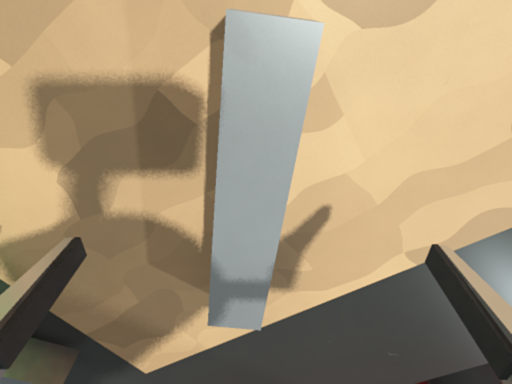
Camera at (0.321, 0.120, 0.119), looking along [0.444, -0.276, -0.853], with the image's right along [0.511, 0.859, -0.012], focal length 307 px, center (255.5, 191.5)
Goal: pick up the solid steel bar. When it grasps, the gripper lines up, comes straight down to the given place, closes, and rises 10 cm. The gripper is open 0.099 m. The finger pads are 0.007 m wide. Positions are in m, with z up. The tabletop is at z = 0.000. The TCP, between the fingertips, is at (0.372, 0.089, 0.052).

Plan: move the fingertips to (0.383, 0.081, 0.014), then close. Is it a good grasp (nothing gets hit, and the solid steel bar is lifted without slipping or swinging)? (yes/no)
yes

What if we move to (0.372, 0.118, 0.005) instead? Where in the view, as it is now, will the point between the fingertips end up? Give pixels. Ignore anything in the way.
(320, 140)
